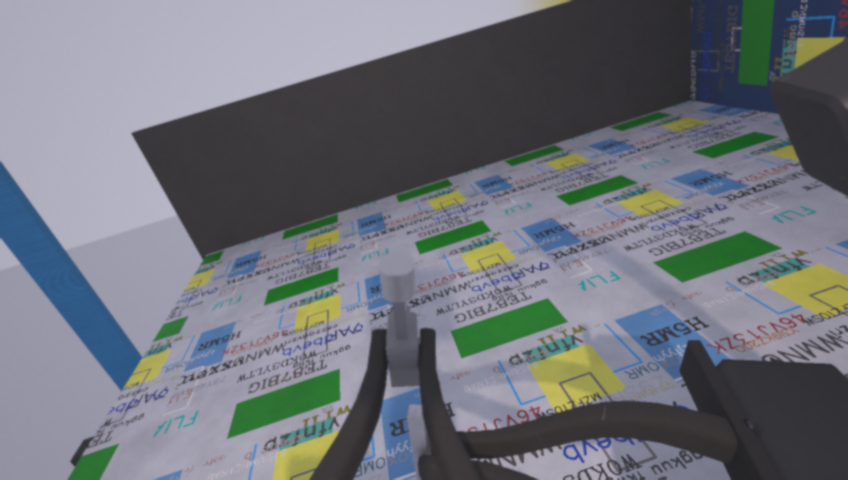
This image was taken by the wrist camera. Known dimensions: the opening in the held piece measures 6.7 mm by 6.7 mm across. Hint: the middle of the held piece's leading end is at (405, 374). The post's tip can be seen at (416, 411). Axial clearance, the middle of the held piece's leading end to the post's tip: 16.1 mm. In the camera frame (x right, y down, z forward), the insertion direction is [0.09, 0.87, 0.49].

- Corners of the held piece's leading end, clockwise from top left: (391, 363), (420, 361), (421, 386), (390, 387)
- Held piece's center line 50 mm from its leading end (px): (397, 270)
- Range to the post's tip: 17.8 cm
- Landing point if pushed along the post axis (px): (410, 404)
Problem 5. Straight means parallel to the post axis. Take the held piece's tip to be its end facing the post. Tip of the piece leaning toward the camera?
No
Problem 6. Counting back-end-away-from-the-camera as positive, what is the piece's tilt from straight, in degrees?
-7 degrees
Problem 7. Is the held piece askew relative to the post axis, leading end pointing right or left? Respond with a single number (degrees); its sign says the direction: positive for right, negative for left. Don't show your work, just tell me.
-3
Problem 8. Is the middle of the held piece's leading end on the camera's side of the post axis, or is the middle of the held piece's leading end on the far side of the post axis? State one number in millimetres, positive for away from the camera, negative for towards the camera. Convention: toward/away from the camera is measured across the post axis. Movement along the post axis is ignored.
3.7
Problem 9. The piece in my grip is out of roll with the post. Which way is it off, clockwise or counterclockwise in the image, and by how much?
Counterclockwise, by 10°.
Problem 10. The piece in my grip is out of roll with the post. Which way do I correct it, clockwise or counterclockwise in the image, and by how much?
Clockwise, by 10°.
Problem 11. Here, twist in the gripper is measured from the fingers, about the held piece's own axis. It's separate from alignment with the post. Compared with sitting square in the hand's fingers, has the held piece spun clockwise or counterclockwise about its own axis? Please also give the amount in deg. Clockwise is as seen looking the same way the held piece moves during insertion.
Counterclockwise, 3°
